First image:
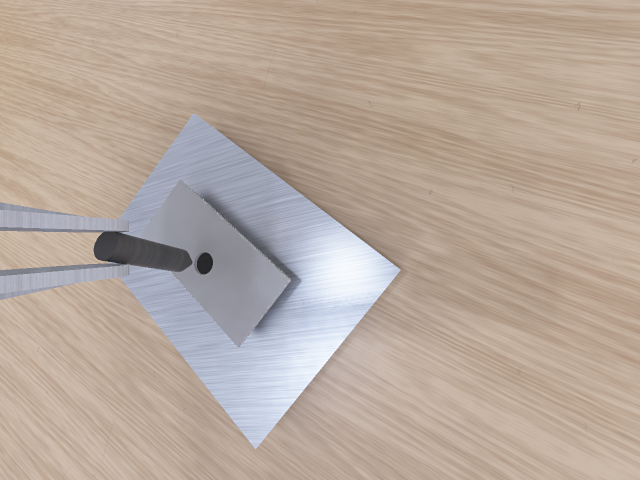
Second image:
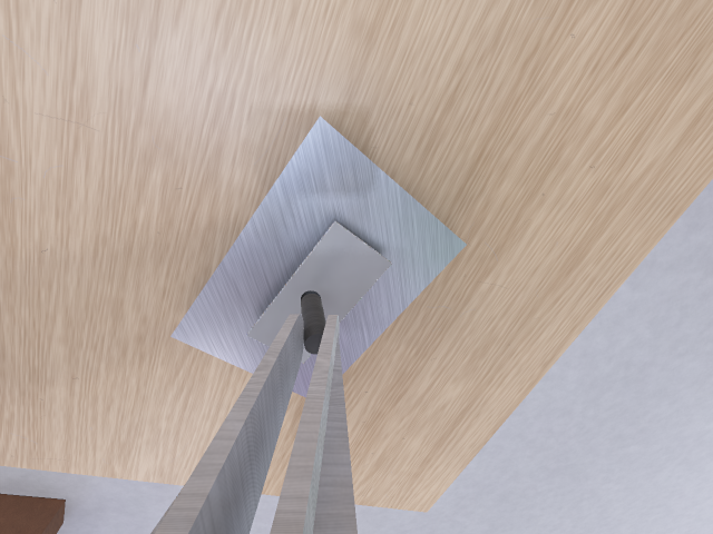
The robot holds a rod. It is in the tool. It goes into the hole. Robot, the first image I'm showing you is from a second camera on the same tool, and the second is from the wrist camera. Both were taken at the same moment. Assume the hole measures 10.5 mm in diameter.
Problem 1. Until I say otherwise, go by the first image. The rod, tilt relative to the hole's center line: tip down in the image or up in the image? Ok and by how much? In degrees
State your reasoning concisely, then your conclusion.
Tip at (190, 262)
30 mm back along its center line: (126, 249)
If it were straight, that would be at (124, 258)
The difference has a component of 8.9 px up in the image
At about 2.92 px/mm, that's 8.9 / 2.92 = 3.0 mm
Its rear end leans asin(3.0 / 30) = 6° that way, so its tip points down in the image
Answer: 6° down

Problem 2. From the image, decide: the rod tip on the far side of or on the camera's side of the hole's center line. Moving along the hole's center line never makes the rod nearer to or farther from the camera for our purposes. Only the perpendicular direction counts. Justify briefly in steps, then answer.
The first image: tip at (190, 262), hole at (203, 263)
The second image: tip at (310, 296), hole at (310, 299)
Let g be the gap along the axis, d the offset away from the first image's camera, and s the offset downward in the first image
s ≈ 0.1 mm
In the first image it looks 5.6 mm out along the axis: 0.65 g + 0.76 d = 5.6
In the second image it looks -1.6 mm out along the axis: 0.51 g - 0.86 d + 0.04 s = -1.6
Solving: g = 3.8 mm, d = 4.1 mm
Answer: far side

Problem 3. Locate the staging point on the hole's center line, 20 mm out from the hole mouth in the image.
(167, 260)

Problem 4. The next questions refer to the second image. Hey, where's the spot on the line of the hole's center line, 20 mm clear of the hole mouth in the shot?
(309, 321)

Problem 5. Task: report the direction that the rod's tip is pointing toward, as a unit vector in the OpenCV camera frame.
[-0.22, -0.42, 0.88]

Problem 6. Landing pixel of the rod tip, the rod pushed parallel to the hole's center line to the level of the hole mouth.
(310, 292)

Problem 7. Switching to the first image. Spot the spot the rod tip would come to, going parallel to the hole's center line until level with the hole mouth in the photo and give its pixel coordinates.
(196, 263)
